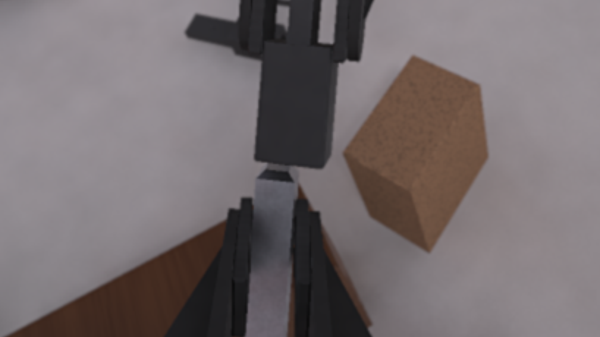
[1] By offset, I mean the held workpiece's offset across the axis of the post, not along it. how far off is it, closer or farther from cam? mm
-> closer, 2 mm
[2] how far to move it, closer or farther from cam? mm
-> farther, 2 mm
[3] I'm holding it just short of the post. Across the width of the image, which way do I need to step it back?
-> To the left.
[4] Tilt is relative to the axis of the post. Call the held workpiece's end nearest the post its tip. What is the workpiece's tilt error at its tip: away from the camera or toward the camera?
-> The tip is off by 4° toward the camera.
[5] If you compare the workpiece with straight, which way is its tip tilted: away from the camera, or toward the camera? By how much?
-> Toward the camera, 4 degrees
